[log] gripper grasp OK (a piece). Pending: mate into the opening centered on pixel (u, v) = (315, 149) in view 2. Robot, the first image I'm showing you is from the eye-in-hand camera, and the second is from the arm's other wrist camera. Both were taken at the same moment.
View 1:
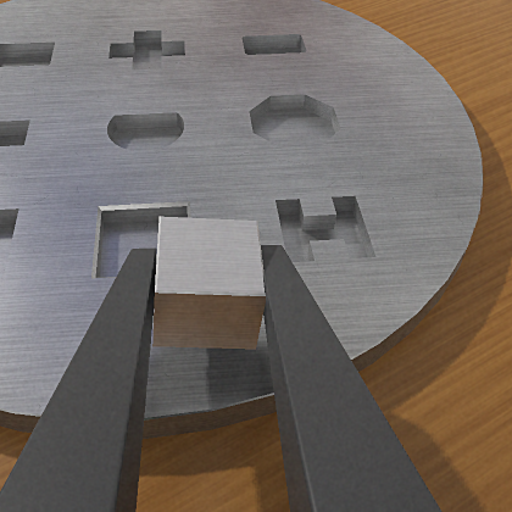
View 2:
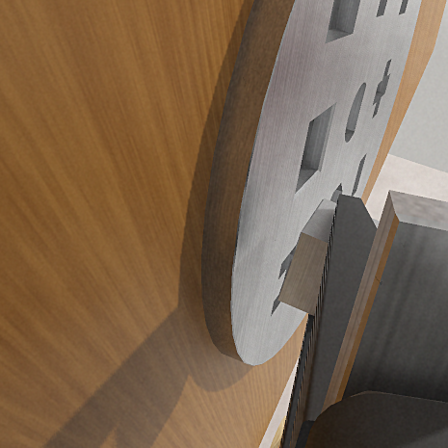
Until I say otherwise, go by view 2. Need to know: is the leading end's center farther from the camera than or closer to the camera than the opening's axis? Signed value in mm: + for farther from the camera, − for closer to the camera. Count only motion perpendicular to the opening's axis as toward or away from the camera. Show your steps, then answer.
View 2: leading end at [300, 246], opening at [315, 149]
View 1: leading end at [203, 308], opening at [143, 237]
Let g be the gap along the axis, d the offset away from view 2's camera, and s the offset downward in view 2
s ≈ 34.0 mm
In view 2 it looks 5.2 mm out along the axis: 0.97 g + 0.24 d - 0.02 s = 5.2
In view 1 it looks 13.6 mm across the axis (right is positive): 0.57 d + 0.82 s = 13.6
Solving: g = 12.3 mm, d = -25.1 mm
=> -25.1
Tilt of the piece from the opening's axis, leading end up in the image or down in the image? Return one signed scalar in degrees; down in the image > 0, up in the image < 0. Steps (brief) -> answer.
Leading end at [300, 246]
10 mm back along its center line: [329, 258]
If it were straight, that would be at [329, 257]
The difference has a component of 1.8 px down in the image
At about 3.09 px/mm, that's 1.8 / 3.09 = 0.6 mm
Its back end leans asin(0.6 / 10) = 3° that way, so its leading end points up in the image
=> -3
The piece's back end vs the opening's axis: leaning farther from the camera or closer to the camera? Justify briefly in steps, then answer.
Leading end at [300, 246]
10 mm back along its center line: [329, 258]
If it were straight, that would be at [329, 257]
The difference has a component of 0.5 px farther from the camera
At about 0.55 px/mm, that's 0.5 / 0.55 = 0.9 mm
Its back end leans asin(0.9 / 10) = 5° that way, so its leading end points closer to the camera
=> Farther
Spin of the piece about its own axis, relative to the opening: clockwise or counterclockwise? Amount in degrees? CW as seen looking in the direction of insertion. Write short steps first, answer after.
Across its leading end, its midline runs from [290, 276] to [312, 214]
Matched to the opening, that would run from [290, 275] to [311, 215]
So it's rolled about 2° clockwise
=> Clockwise, 2 deg
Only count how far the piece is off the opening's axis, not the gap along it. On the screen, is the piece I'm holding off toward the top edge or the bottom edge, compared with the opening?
bottom
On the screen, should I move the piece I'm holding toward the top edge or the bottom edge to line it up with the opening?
top
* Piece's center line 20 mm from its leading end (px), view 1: [209, 256]
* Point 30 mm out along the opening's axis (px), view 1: [135, 168]
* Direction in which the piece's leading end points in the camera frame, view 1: [-0.09, 0.78, 0.62]
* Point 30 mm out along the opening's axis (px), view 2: [389, 174]
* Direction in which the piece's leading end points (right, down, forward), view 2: [-0.92, -0.38, 0.06]
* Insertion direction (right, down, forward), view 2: [-0.93, -0.32, 0.16]
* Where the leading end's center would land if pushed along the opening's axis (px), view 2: [266, 234]
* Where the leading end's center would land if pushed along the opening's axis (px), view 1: [204, 334]
